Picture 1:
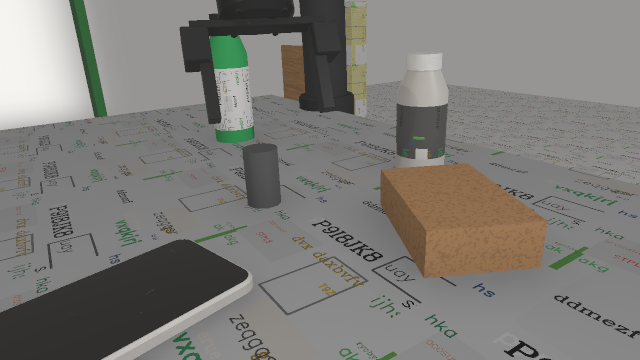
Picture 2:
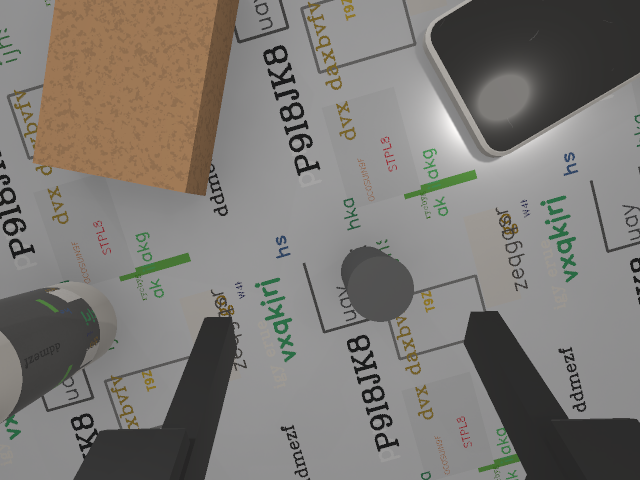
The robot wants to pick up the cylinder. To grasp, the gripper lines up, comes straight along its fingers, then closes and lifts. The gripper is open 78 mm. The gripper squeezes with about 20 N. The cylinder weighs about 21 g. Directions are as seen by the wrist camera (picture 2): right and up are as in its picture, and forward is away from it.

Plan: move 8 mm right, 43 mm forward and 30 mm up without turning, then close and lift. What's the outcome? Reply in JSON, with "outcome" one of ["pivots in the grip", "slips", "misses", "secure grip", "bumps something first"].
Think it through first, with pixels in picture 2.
Open fingertips: (273, 241) and (445, 237)
Their height above the table: 20 mm
Way in: clear.
The fingers overlap it by 29 mm from their tips.
Width at the pads: 26 mm
Once gripped, the pads press on it about 5° from head-on.
Weight: about 21 g
Center of mass: (372, 279)
The pads can hold that.
Answer: {"outcome": "secure grip"}

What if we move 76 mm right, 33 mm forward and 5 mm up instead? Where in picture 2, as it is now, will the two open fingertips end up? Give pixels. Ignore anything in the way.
(432, 301) and (615, 297)

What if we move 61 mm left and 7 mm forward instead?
(65, 327) and (286, 322)

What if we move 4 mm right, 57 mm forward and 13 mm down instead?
(269, 330) and (427, 326)

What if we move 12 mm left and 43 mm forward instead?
(230, 308) and (402, 304)

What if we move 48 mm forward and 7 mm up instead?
(258, 290) and (425, 286)

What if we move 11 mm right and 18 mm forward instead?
(273, 319) and (474, 315)
